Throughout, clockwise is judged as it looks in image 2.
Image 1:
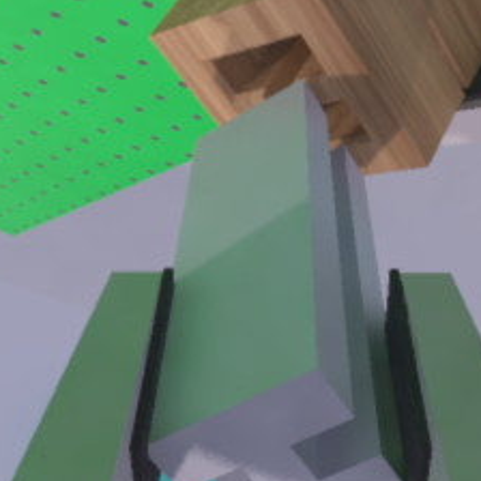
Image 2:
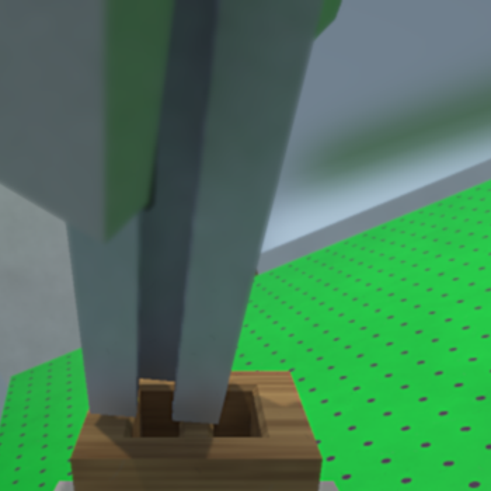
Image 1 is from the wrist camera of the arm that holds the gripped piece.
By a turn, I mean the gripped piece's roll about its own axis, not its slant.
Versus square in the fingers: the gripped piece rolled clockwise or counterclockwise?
Counterclockwise
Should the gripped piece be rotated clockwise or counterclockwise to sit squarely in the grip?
Clockwise
